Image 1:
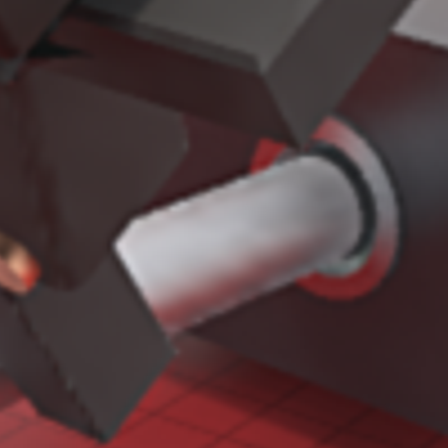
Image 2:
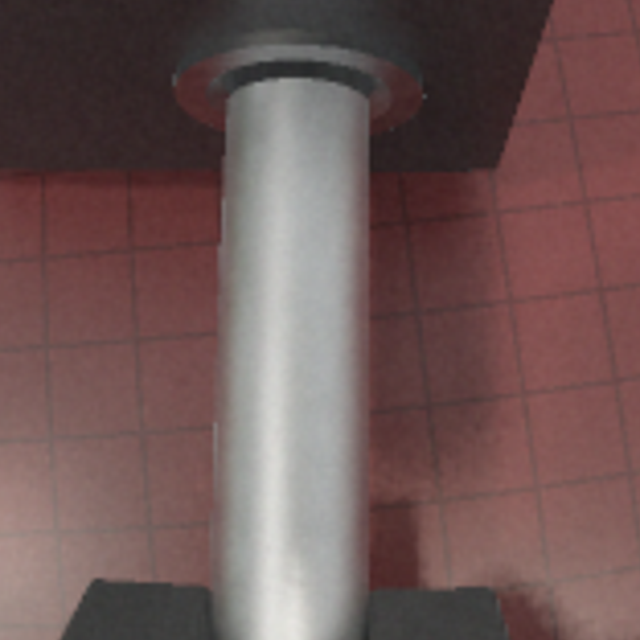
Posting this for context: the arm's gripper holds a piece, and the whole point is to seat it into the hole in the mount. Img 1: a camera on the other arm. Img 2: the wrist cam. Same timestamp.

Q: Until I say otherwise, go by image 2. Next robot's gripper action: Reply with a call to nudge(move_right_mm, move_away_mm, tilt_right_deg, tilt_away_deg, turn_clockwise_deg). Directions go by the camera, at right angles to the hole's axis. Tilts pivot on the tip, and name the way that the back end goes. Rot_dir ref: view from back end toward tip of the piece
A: nudge(0.0, 0.0, 0, 0, 0)
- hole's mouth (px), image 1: (322, 207)
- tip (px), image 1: (317, 209)
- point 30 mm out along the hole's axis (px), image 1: (107, 296)
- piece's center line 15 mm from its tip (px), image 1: (216, 251)
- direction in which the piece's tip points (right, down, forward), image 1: [0.61, -0.33, 0.72]
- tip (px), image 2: (298, 107)
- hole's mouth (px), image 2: (298, 99)
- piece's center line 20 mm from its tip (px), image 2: (292, 372)
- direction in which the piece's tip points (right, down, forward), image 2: [0.00, -0.93, 0.36]
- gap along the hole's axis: 0.07 cm
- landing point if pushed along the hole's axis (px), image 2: (298, 99)
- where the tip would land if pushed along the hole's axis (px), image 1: (322, 207)
